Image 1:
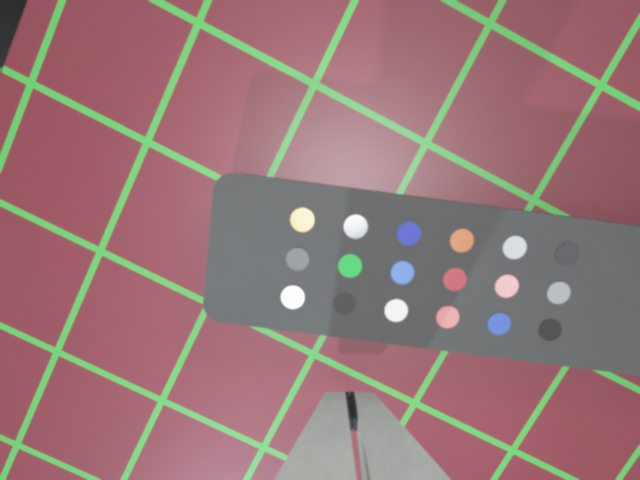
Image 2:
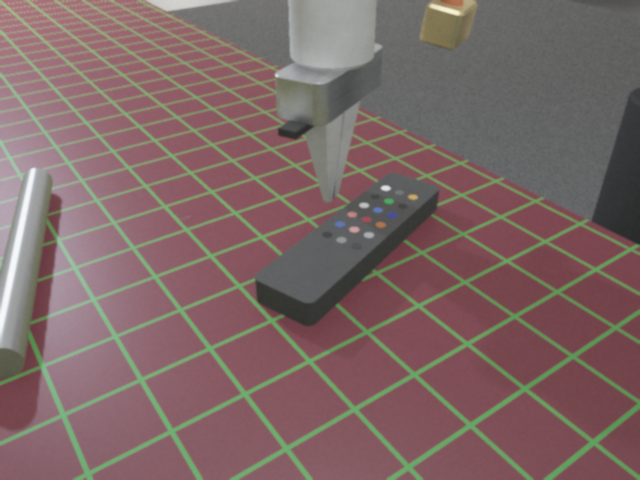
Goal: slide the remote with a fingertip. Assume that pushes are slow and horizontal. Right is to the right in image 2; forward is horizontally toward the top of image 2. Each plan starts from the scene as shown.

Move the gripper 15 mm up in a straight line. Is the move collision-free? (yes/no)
yes

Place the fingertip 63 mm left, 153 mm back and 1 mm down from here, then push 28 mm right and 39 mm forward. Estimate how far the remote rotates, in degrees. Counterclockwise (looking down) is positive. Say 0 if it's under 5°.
0

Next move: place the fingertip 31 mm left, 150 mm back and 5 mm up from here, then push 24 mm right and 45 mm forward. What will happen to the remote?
It slides along with almost no turn.

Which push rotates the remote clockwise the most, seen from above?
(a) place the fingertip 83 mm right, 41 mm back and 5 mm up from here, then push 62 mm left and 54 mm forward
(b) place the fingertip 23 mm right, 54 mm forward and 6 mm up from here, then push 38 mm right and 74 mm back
(b)
